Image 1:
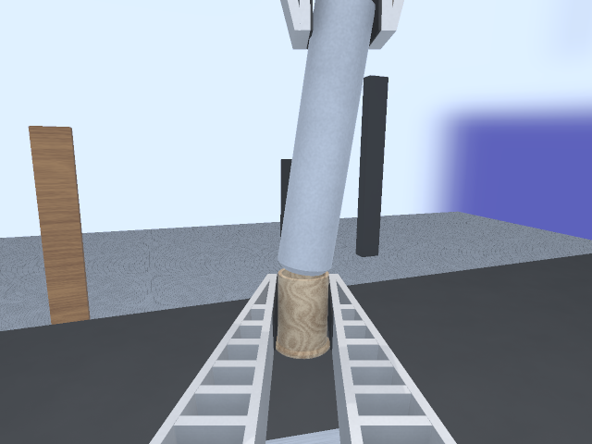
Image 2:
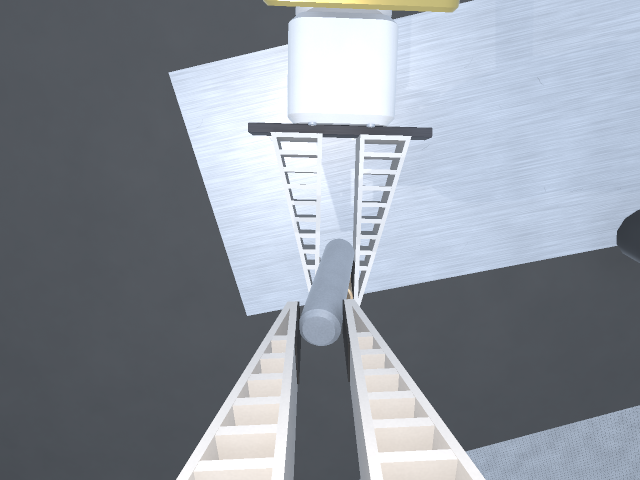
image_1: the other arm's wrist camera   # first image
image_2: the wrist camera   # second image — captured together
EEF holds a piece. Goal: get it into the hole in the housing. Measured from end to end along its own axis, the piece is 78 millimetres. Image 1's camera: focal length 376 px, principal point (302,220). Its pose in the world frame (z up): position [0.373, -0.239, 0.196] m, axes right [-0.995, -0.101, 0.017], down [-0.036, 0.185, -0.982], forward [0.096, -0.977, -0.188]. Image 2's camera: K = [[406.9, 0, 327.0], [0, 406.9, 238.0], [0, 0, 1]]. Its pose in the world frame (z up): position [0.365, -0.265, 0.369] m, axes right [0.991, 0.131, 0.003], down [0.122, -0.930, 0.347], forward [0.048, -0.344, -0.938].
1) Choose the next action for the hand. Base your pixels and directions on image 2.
Swing the piece's rear end 7° to the right, pivoting on its tip. Move the piece 0.34 cm to the left and 3.77 cm away from the viewer. Then push it straight in.
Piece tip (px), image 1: (303,268)
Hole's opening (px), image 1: (303,272)
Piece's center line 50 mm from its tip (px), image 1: (330,101)
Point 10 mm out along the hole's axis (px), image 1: (304,249)
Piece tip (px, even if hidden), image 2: (339,251)
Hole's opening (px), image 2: (336,298)
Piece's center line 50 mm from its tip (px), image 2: (328,295)
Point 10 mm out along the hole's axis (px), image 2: (336,307)
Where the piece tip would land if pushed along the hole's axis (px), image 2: (339,242)
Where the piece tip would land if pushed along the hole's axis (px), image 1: (302,307)
